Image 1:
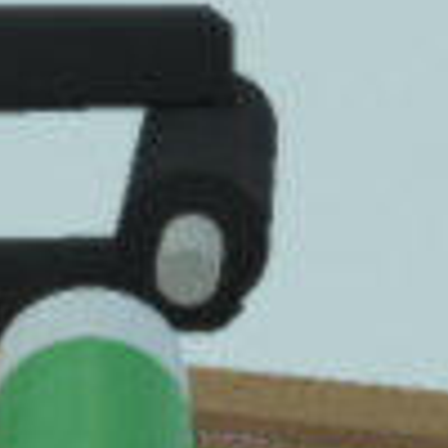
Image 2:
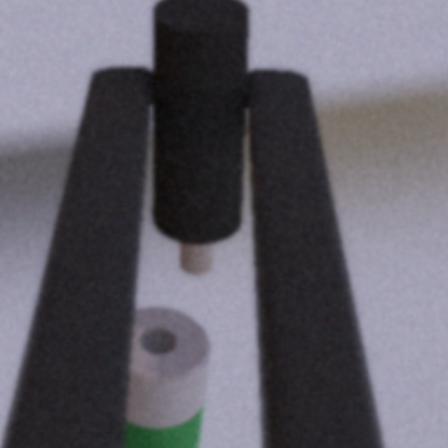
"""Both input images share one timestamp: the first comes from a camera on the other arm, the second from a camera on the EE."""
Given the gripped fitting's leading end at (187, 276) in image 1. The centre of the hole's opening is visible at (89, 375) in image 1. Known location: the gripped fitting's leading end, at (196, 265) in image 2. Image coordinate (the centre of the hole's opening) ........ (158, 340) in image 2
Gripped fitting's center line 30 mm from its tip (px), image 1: (207, 145)
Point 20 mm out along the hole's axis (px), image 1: (89, 255)
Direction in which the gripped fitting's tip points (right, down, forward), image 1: [-0.09, 0.37, -0.93]
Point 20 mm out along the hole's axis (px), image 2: (170, 205)
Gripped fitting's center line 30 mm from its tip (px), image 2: (200, 39)
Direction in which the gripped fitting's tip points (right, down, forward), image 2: [0.00, 0.90, 0.43]
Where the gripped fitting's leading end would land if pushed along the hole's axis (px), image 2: (192, 304)
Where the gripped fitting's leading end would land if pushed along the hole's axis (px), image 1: (190, 314)

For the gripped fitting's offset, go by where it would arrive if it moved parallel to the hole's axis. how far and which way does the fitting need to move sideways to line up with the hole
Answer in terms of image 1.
6.6 mm left

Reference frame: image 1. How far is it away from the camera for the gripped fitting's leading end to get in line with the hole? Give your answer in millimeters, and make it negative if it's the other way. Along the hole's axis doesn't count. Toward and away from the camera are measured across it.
4.0

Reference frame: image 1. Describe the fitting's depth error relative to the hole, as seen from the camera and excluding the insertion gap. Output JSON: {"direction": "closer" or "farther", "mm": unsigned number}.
{"direction": "closer", "mm": 4.0}

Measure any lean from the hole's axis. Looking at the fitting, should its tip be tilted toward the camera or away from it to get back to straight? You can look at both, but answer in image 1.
away

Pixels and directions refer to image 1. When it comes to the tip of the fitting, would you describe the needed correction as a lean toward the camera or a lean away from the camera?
Away

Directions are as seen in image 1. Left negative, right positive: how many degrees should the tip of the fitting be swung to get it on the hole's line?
5°

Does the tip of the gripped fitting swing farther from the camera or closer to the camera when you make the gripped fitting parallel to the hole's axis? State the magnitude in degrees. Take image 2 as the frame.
Farther, 5°

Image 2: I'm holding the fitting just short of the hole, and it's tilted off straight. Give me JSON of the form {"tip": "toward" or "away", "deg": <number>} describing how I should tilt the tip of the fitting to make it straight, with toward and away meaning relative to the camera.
{"tip": "away", "deg": 5}

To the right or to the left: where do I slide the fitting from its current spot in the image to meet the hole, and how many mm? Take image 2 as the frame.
To the left, 3.6 mm

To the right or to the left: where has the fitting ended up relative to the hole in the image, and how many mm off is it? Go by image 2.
To the right, 3.6 mm

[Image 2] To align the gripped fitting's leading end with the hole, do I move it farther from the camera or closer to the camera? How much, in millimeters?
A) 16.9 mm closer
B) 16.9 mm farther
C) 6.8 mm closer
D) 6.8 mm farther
C

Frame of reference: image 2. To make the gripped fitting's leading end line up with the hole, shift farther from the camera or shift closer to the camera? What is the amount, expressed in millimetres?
Closer, 6.8 mm
